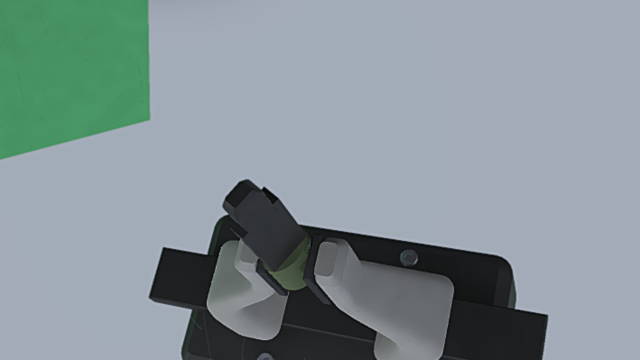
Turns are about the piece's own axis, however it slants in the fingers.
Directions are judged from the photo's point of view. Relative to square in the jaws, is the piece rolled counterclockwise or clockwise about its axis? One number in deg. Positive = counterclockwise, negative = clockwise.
-29
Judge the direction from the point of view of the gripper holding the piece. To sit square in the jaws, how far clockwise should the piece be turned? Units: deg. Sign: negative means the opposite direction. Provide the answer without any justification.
+29
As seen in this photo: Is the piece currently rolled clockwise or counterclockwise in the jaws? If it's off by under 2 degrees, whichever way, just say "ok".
clockwise
